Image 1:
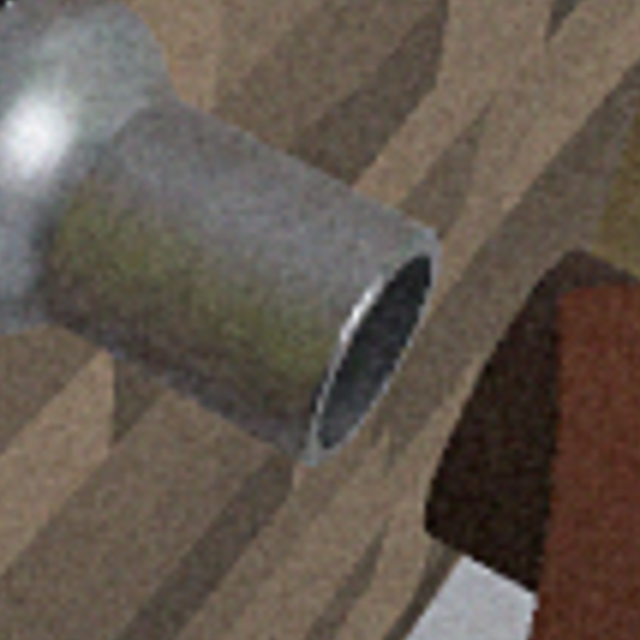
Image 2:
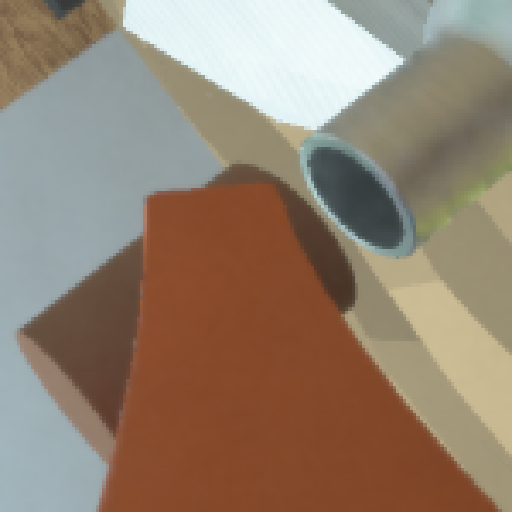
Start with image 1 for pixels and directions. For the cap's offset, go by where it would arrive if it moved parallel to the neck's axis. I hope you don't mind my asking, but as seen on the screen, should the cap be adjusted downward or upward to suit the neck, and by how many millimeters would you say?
Downward, 1.6 mm

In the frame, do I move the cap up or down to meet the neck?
down
